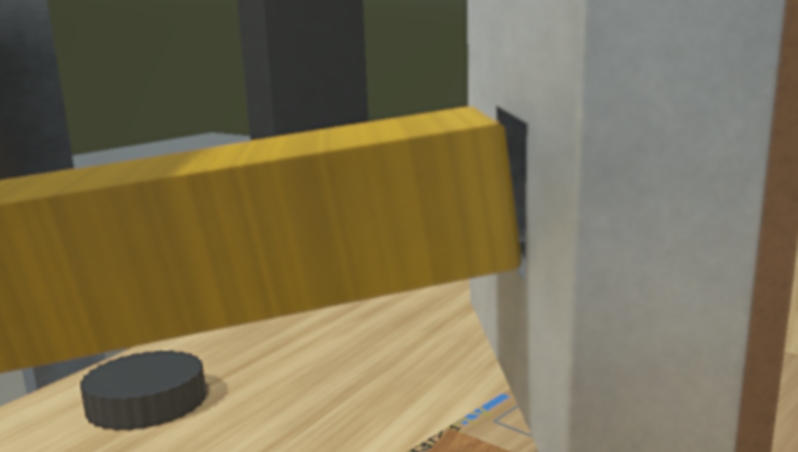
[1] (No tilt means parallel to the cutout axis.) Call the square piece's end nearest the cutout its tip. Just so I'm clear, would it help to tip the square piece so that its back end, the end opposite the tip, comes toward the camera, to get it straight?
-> Yes

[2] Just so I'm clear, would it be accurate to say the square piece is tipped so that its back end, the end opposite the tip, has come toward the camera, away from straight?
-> No

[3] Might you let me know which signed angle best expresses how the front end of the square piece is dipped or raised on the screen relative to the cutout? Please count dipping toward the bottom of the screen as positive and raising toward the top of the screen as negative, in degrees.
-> -8.2°

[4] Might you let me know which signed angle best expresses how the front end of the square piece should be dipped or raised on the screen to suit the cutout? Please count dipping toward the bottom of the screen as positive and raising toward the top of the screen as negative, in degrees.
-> +8.2°

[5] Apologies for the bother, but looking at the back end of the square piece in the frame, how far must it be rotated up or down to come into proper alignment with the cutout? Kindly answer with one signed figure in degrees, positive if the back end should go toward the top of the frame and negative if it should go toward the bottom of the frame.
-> +8.2°

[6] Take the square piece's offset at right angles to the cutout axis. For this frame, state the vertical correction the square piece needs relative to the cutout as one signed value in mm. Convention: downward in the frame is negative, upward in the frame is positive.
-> -1 mm

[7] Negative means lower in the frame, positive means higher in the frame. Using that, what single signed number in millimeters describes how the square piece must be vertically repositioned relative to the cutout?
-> -1 mm

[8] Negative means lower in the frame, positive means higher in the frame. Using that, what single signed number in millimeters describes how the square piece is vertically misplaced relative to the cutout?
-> +1 mm
